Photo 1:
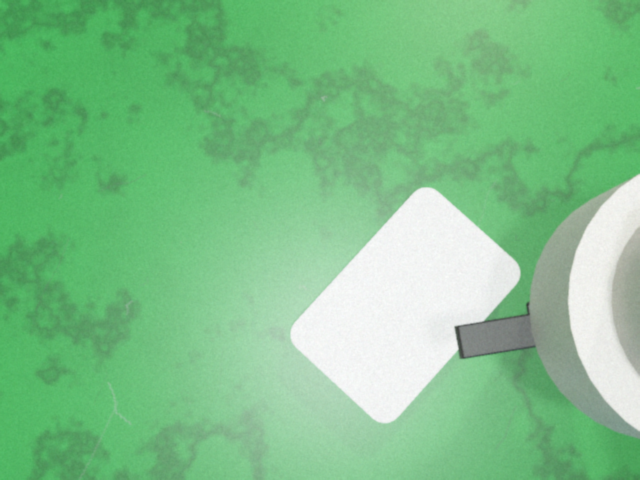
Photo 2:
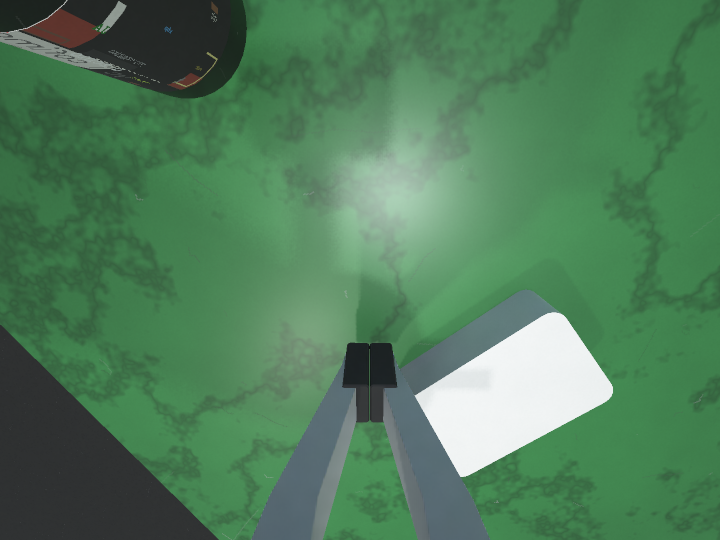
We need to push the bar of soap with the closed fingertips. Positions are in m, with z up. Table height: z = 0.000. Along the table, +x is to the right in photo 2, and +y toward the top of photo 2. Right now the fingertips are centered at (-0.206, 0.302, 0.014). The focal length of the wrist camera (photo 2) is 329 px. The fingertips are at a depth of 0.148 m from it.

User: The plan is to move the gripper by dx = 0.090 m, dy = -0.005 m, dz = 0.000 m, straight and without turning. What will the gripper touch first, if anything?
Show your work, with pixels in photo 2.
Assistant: Path of the gripper's tip: (369, 358) to (570, 370)
Height above the table: 0.014 m to 0.014 m
After 0.013 m, a finger hits the bar of soap at (426, 389).
Answer: The bar of soap
